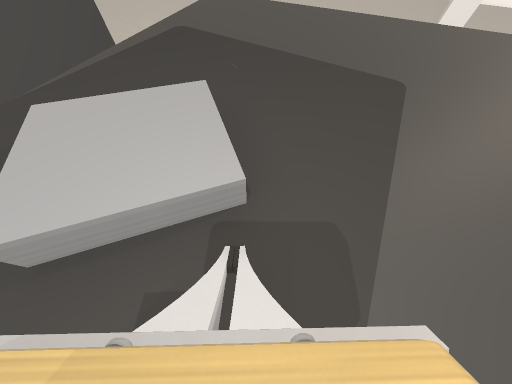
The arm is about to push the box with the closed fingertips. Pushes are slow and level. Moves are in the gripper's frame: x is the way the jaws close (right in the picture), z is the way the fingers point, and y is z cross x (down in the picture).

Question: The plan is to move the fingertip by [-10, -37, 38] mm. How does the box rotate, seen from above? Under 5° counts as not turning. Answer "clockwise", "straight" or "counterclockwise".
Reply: counterclockwise
